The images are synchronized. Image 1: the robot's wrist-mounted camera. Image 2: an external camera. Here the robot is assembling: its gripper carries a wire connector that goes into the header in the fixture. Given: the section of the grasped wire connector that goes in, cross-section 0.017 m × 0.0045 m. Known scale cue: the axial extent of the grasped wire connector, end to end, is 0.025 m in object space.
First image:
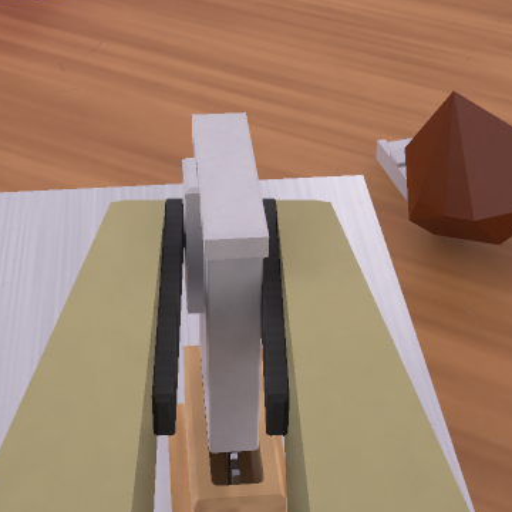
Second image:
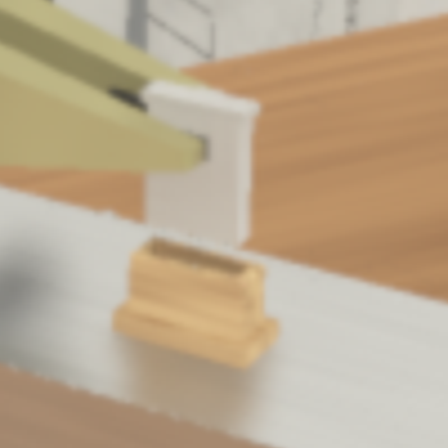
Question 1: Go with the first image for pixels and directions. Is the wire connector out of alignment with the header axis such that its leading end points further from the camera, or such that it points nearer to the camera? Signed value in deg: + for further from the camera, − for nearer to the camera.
0

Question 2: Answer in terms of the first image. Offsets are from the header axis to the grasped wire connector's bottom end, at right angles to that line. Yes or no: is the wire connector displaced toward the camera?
Yes

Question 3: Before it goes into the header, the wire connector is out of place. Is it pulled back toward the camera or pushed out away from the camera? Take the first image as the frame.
Pulled back

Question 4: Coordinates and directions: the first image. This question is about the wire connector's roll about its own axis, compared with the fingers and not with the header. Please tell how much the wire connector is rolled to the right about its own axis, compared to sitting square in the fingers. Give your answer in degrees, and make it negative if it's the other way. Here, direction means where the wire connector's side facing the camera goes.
4

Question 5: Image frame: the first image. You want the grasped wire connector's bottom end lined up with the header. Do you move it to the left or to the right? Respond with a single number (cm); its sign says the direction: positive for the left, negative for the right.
-0.04

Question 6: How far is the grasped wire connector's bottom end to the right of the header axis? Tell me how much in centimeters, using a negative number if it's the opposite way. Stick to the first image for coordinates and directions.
-0.04
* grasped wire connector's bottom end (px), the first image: (226, 385)
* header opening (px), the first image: (230, 414)
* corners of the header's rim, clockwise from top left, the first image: (200, 353), (246, 351), (264, 482), (211, 486)
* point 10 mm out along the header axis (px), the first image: (230, 339)
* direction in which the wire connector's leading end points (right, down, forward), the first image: [0.00, 0.85, 0.53]
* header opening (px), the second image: (197, 258)
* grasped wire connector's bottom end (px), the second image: (195, 232)
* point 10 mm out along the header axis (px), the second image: (199, 205)
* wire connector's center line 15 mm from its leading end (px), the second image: (198, 152)
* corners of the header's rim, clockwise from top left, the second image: (143, 251), (157, 240), (251, 265), (237, 277)
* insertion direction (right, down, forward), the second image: [0.08, 0.90, 0.43]
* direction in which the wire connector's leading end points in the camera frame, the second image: [0.09, 0.90, 0.43]
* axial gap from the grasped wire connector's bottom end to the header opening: 0.47 cm
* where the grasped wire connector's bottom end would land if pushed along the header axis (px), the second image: (195, 256)
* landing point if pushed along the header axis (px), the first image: (226, 419)

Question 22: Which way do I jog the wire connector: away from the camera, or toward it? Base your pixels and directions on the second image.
toward

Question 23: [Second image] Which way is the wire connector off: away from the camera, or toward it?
away

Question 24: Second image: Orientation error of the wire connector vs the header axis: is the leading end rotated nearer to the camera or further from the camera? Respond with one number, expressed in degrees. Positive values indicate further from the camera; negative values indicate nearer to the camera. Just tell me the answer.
0
